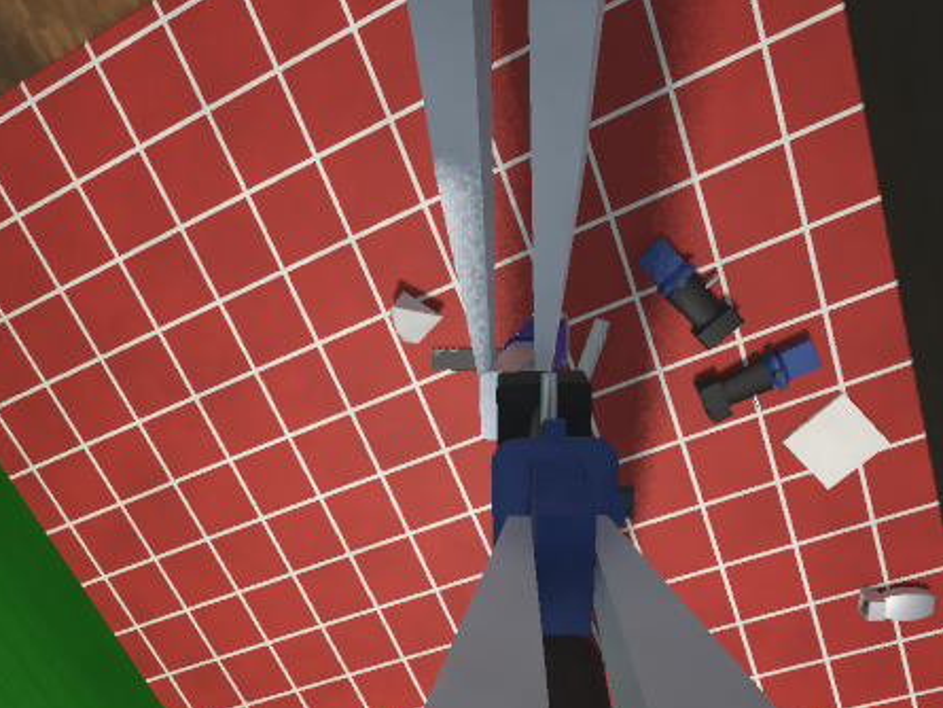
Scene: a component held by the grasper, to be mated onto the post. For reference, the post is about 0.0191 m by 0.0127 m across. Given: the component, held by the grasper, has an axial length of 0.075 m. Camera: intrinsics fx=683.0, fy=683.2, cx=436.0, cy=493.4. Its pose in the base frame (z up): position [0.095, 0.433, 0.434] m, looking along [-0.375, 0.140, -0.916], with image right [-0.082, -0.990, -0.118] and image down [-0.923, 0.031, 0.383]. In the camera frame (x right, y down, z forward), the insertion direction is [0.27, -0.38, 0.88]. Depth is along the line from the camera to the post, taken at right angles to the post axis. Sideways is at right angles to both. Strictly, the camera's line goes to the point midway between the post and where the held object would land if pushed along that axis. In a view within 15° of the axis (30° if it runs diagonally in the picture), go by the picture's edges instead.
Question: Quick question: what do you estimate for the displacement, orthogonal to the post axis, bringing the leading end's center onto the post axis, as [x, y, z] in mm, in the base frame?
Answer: [0.6, 12.1, -1.9]

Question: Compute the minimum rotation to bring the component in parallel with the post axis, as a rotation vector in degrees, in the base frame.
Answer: [-10, 0, 0]

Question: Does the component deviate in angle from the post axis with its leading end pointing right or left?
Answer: left

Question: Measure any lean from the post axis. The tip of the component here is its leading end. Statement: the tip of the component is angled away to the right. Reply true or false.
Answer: false

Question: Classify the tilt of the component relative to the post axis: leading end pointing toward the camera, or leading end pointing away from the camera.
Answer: away

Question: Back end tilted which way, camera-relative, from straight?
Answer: Toward the camera.

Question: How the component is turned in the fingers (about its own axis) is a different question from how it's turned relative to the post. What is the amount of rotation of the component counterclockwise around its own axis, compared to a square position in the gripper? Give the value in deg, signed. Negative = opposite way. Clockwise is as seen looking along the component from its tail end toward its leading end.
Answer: 0

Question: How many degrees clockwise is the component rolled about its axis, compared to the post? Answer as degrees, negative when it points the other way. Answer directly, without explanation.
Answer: 0

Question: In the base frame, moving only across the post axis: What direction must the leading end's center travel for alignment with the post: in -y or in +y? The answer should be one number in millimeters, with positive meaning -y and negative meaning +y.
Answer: -12

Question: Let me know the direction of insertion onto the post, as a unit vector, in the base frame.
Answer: [0.00, -0.15, -0.99]

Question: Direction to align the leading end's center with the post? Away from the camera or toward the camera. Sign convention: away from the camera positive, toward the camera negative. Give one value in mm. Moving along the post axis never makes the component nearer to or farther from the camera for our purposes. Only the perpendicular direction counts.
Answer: +6
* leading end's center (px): [540, 426]
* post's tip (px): [503, 406]
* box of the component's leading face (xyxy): [496, 369, 586, 478]
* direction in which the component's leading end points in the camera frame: [0.09, -0.38, 0.92]
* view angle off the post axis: 19°
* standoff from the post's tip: 15 mm
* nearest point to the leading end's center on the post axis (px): [491, 423]
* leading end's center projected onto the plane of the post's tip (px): [548, 408]
